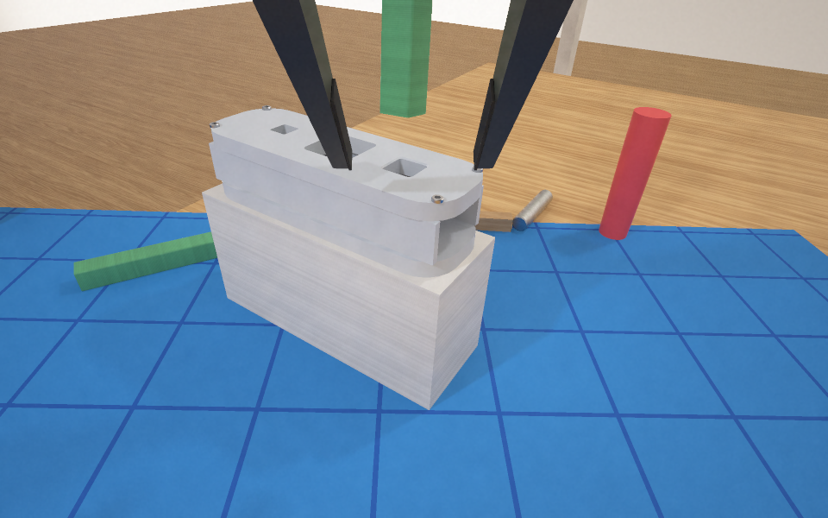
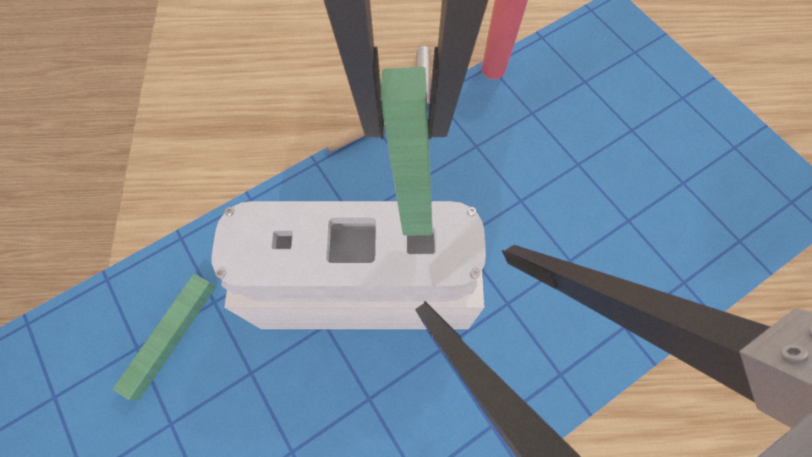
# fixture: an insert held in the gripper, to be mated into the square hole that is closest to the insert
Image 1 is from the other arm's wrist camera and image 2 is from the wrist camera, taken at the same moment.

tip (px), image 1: (403, 113)
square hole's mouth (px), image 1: (404, 166)
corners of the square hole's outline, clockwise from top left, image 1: (381, 167), (400, 156), (428, 165), (409, 176)
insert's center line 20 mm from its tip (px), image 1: (405, 54)
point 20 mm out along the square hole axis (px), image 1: (406, 115)
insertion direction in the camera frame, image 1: [-0.04, 0.82, 0.58]
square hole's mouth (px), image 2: (420, 239)
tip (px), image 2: (417, 222)
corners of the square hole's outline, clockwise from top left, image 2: (406, 226), (434, 226), (435, 253), (406, 253)
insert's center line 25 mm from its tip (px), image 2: (414, 189)
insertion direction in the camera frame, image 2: [0.00, 0.36, 0.93]
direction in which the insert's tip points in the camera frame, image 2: [0.07, 0.48, 0.87]
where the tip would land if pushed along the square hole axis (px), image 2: (416, 238)
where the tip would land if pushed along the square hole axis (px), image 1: (401, 164)
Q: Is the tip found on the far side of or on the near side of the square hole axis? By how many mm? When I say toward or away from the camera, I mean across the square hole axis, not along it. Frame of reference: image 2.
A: 0.7 mm to the far side
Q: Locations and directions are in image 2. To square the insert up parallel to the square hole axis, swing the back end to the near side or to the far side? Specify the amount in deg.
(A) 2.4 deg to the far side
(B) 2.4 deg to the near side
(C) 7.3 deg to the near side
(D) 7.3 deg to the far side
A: C
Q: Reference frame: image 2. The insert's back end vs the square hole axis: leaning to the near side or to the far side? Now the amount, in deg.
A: 7.3 deg to the far side
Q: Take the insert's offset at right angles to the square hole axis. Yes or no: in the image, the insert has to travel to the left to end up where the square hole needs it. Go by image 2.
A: No
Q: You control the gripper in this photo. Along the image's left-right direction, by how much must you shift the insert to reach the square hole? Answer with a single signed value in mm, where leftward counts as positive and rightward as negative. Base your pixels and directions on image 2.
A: -2.2 mm
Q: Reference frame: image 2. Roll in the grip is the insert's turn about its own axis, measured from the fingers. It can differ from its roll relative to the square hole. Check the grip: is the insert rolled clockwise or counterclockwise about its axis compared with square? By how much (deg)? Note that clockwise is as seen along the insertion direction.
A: 0.3 deg clockwise
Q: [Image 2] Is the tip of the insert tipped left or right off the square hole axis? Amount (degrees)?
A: 4.6 deg right
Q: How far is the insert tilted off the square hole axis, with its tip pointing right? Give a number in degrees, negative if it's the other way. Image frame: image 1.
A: -0.8
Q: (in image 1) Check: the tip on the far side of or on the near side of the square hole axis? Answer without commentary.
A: far side
